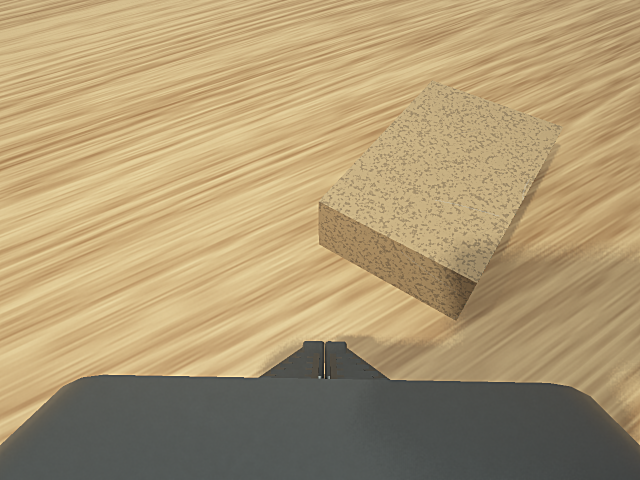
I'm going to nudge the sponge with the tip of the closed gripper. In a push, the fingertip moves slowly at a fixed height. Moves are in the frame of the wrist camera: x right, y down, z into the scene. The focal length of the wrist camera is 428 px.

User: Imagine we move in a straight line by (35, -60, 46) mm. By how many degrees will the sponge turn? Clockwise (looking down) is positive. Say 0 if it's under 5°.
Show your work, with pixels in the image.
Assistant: The push goes from (324, 357) to (407, 181).
In the image, it goes mostly up.
The center of mass is at (442, 184). Projected to the push's height, it's at (447, 170).
The push's line passes left of the center of mass.
Pushing up, left of the center of mass, turns it clockwise.
Answer: 8
